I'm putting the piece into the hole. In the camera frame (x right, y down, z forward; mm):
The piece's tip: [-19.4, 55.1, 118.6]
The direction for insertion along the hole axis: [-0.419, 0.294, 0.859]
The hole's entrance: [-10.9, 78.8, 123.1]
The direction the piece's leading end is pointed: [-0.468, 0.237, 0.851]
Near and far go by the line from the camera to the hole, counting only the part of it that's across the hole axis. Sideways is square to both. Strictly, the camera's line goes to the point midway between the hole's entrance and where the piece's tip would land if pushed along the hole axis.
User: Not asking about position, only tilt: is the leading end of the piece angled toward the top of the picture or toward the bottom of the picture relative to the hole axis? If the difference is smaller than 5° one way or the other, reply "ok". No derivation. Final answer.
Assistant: ok
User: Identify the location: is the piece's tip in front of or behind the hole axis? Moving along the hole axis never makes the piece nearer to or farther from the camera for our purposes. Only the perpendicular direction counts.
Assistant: In front
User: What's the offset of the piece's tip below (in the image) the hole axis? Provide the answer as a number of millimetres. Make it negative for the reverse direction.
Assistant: -12.1
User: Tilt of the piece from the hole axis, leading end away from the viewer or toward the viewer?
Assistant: Toward
